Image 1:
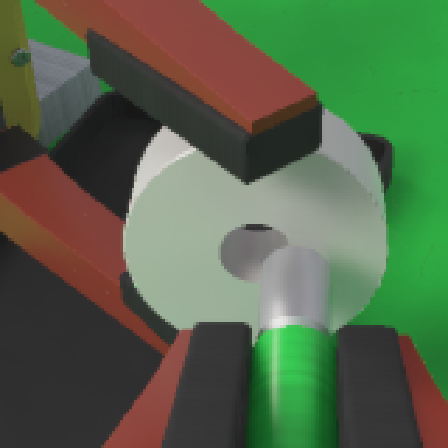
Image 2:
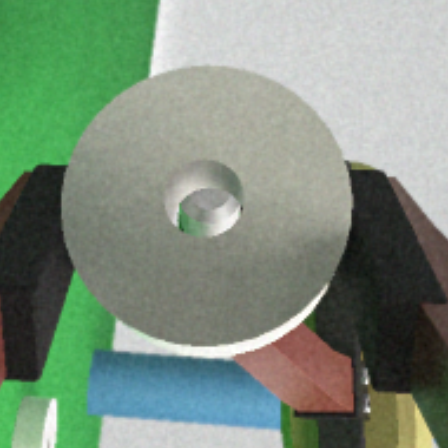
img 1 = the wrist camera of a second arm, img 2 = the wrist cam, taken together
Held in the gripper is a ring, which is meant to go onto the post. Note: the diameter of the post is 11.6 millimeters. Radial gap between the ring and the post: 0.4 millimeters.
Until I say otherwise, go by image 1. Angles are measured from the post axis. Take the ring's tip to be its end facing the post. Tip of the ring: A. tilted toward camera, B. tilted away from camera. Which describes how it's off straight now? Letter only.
A
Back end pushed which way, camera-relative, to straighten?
Toward the camera.
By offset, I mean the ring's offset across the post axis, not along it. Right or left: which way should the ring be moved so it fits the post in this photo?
right
